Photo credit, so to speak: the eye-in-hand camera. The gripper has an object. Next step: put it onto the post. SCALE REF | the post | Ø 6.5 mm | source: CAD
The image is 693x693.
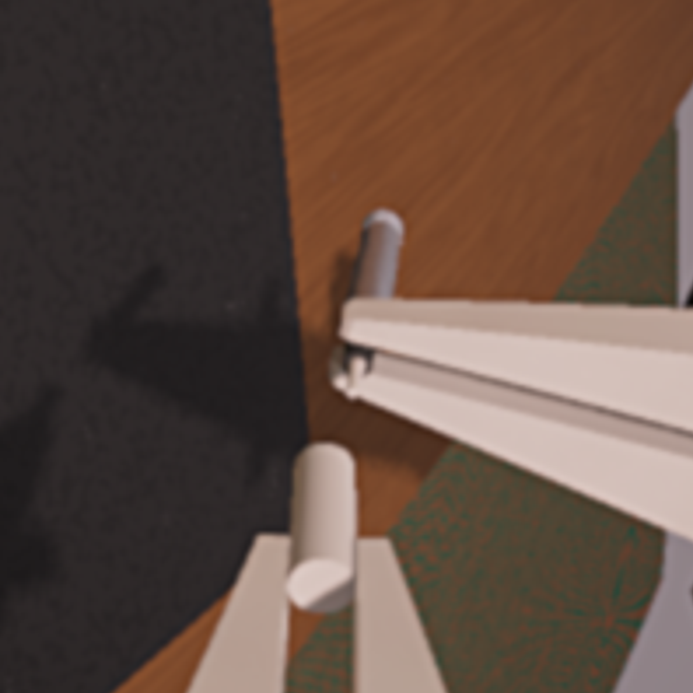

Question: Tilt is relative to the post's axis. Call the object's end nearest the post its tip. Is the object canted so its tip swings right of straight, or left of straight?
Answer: Left
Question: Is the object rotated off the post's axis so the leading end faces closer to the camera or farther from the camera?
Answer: farther
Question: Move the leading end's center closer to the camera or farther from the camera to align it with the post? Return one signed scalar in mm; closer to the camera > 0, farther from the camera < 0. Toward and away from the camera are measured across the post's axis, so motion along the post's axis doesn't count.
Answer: 2
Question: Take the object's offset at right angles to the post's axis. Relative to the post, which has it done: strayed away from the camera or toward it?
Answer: away
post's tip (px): [352, 392]
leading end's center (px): [324, 468]
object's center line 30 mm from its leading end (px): [322, 581]
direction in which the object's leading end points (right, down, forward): [0.07, -0.48, 0.87]
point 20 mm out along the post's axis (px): [340, 453]
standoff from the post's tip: 22 mm
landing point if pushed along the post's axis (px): [338, 401]
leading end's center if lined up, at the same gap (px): [339, 459]
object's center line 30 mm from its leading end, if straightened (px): [298, 586]
